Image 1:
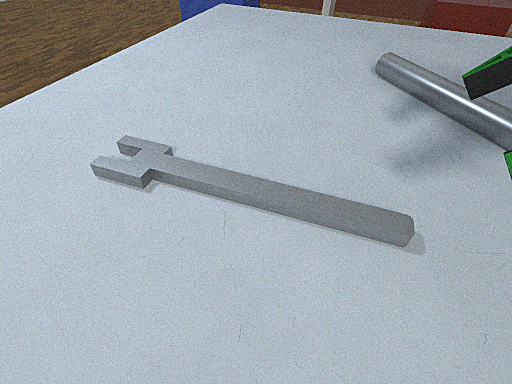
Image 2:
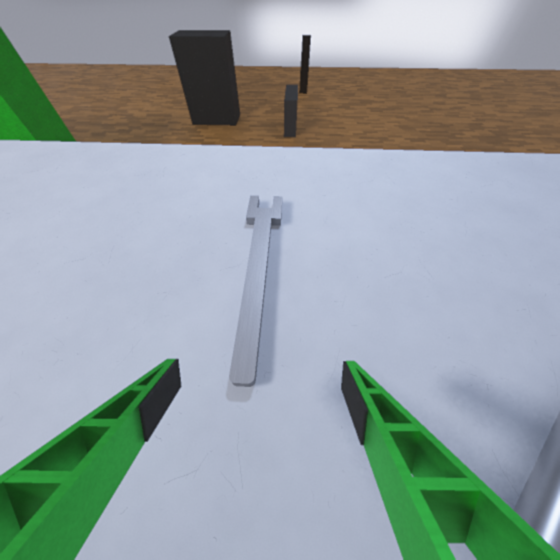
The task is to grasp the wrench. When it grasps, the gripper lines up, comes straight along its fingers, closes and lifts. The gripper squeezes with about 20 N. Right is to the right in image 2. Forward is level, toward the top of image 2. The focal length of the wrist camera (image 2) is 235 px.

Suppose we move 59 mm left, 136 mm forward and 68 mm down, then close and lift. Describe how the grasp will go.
A finger hits the wrench on the way in.

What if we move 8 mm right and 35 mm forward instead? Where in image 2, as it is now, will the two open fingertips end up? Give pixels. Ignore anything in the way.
(209, 308) and (346, 310)

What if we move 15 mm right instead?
(210, 372) and (371, 374)

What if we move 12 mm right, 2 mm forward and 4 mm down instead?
(208, 370) and (363, 372)

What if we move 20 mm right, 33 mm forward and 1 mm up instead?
(229, 311) and (368, 312)
